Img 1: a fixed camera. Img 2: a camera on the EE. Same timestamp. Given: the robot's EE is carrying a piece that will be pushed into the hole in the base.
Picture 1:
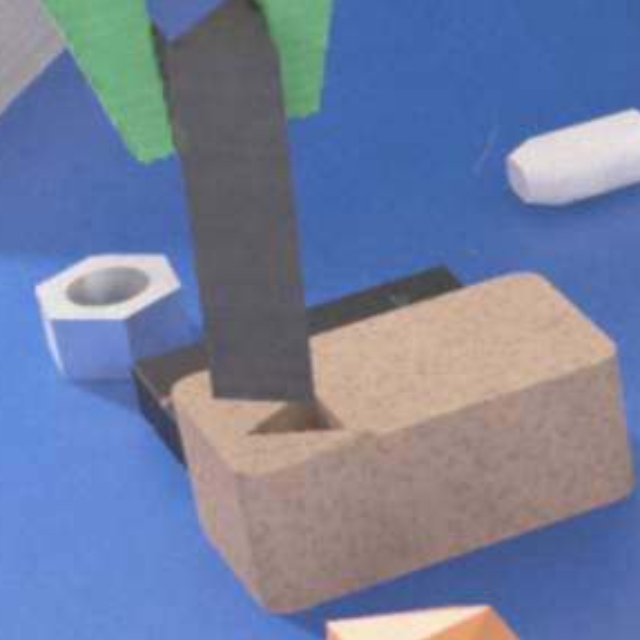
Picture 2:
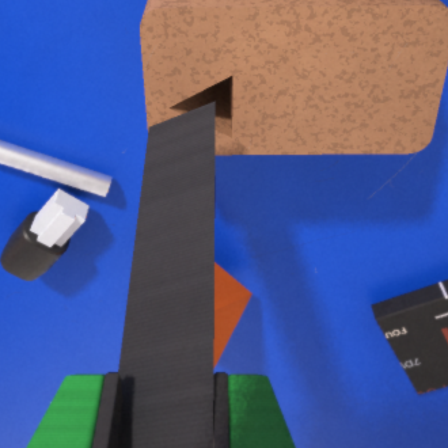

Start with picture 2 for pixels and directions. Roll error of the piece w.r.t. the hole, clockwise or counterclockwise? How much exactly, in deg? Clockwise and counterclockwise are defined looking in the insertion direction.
Clockwise, 1°
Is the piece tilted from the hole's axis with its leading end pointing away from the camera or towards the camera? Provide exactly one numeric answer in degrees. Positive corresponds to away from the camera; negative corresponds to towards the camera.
-16
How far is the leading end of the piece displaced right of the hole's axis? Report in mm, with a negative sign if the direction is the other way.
-4
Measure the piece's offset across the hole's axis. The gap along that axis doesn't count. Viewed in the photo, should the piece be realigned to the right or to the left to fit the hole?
Right
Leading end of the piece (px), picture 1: [268, 380]
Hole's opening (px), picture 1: [300, 417]
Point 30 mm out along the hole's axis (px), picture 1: [268, 260]
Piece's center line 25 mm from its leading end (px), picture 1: [255, 269]
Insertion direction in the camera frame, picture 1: [0.09, 0.83, 0.56]
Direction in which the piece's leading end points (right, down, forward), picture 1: [-0.03, 0.67, 0.74]
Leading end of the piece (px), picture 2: [193, 127]
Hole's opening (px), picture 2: [211, 107]
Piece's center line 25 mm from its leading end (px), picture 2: [188, 227]
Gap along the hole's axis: 8 mm
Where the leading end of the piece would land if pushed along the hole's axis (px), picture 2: [194, 107]
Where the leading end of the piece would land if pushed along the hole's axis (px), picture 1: [277, 424]
